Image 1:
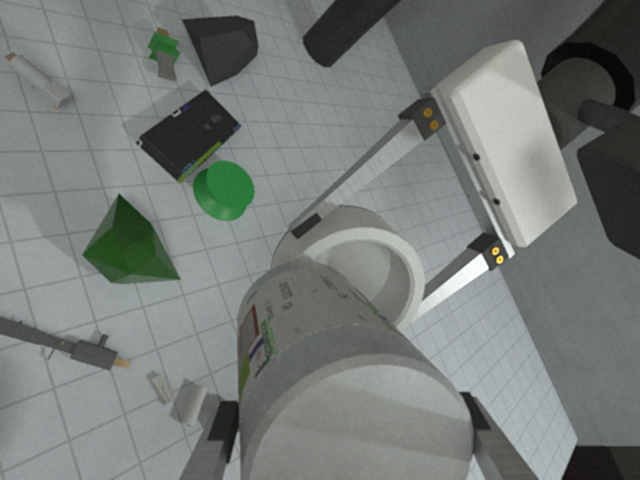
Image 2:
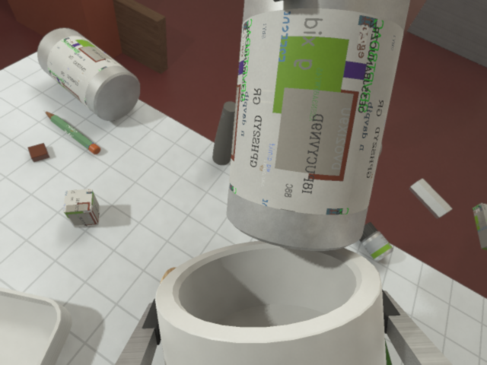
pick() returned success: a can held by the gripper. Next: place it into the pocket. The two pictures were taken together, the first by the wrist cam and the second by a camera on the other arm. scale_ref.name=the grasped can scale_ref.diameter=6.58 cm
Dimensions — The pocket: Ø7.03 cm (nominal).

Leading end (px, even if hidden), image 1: (300, 320)
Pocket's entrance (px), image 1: (354, 298)
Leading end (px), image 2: (291, 222)
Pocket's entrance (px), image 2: (264, 273)
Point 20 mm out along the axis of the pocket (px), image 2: (259, 225)
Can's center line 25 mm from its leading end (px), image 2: (298, 173)
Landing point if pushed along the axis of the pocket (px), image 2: (294, 245)
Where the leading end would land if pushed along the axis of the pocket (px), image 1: (296, 307)

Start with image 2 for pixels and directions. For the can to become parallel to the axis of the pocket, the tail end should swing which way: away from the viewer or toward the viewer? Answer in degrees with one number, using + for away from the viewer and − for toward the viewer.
6

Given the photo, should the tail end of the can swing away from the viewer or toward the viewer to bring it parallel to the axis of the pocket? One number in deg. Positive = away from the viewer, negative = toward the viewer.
6

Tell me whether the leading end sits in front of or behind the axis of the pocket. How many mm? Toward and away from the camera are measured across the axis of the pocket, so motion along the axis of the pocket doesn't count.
30 mm behind

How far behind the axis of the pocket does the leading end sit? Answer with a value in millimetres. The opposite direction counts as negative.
30

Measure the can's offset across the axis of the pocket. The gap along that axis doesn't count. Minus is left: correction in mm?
-14 mm

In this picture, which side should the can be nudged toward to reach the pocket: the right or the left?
It should be nudged toward the left.

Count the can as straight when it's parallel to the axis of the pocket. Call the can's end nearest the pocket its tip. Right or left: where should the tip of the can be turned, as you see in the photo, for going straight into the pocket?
right

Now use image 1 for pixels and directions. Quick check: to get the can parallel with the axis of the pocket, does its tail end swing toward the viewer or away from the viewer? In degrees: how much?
13° away
